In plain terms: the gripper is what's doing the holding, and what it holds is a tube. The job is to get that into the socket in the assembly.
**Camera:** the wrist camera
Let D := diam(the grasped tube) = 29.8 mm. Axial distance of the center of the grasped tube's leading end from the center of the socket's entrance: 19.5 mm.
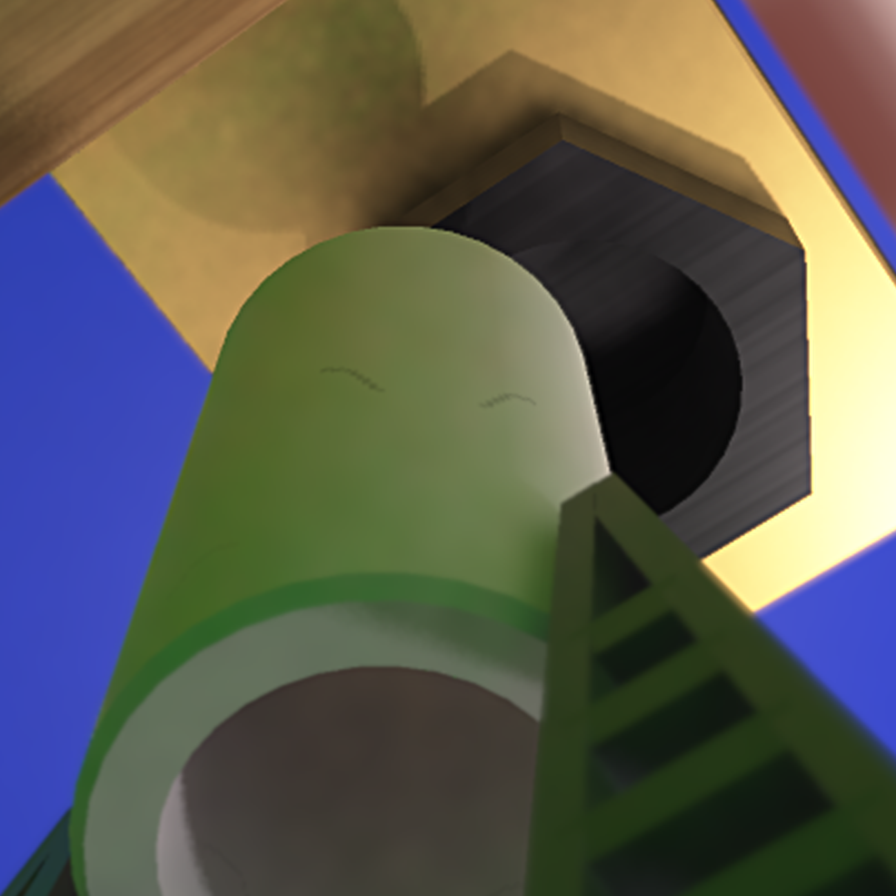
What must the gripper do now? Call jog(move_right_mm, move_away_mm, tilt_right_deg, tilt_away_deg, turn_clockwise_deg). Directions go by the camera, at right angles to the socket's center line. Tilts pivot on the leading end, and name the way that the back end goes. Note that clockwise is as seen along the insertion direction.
jog(15.4, 8.3, -2, 0, 0)
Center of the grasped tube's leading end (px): (401, 403)
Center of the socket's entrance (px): (581, 392)
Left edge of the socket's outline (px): (420, 393)
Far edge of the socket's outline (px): (579, 536)
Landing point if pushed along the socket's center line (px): (413, 310)
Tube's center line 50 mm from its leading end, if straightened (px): (340, 863)
